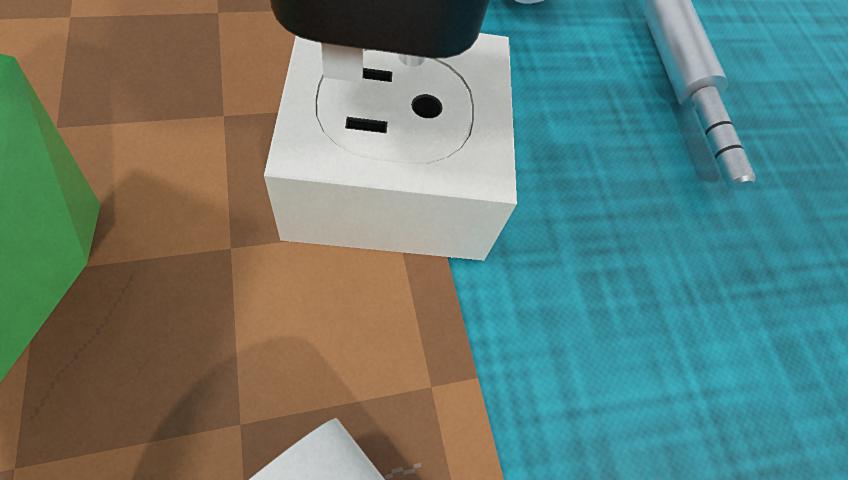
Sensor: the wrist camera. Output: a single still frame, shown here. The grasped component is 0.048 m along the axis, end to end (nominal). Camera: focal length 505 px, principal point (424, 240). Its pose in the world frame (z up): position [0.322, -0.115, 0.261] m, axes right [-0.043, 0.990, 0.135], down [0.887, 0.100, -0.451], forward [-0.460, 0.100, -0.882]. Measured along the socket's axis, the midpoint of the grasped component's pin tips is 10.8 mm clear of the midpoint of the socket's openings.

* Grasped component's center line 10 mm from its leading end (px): (380, 6)
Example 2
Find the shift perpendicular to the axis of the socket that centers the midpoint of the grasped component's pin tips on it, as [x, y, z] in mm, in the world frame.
[0.6, 4.3, 0.0]
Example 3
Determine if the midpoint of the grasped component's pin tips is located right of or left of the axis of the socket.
Left
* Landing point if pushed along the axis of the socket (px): (374, 97)
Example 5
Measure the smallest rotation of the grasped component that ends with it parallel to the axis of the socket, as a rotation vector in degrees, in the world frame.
[0, -4, 0]
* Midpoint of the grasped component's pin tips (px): (377, 53)
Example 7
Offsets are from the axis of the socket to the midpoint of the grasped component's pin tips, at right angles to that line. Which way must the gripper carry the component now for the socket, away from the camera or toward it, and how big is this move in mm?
Toward the camera, 1 mm.
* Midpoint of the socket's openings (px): (396, 102)
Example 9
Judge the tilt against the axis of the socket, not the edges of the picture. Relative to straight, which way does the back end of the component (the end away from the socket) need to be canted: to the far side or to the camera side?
Far side
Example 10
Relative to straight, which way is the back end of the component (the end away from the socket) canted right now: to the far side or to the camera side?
Camera side
